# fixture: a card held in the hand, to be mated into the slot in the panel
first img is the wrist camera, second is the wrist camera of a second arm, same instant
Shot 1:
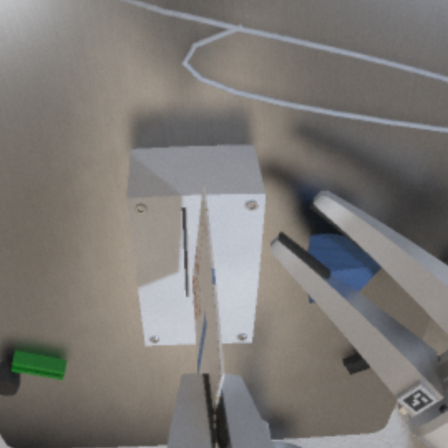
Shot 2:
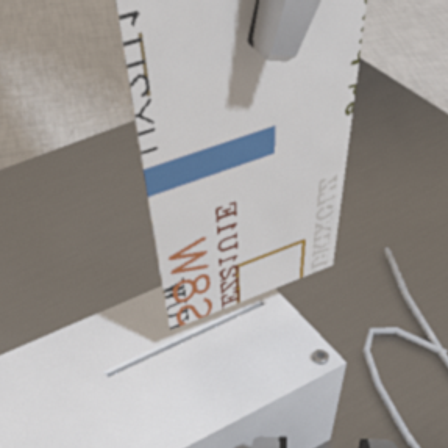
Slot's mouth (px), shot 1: x=185, y=256
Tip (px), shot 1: x=198, y=237
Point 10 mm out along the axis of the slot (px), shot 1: x=186, y=271
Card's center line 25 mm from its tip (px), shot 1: x=201, y=281
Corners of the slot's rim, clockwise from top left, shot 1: x=182, y=209, x=185, y=209, x=188, y=296, x=185, y=296
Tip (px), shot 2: x=253, y=296
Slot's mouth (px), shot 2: x=188, y=336
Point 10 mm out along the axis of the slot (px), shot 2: x=186, y=312
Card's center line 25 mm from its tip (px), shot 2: x=253, y=226
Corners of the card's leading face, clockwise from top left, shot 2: x=173, y=326, x=327, y=265, x=328, y=267, x=175, y=328
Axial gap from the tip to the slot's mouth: 11 mm
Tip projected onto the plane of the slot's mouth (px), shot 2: x=252, y=321
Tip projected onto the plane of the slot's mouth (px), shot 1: x=197, y=221

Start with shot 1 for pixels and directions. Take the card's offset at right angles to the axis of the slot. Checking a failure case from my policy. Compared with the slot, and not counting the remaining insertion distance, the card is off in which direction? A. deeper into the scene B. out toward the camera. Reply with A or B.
B

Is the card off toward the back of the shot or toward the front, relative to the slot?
Toward the front

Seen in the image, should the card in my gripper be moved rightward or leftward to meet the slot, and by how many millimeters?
Leftward, 6 mm

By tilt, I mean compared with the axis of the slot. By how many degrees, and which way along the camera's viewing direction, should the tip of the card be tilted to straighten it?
2° away from the camera

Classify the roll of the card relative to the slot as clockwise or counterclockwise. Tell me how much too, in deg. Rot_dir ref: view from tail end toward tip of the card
5 degrees clockwise

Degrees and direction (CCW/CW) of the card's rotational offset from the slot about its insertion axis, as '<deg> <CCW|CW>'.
5 CW

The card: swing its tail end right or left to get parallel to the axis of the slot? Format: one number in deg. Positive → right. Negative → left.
-1

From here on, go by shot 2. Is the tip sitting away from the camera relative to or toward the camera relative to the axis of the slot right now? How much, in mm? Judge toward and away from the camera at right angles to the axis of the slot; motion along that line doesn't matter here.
6 mm away

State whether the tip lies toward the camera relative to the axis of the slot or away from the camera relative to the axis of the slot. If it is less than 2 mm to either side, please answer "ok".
Away

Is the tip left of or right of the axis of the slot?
Right

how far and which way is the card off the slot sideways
20 mm right
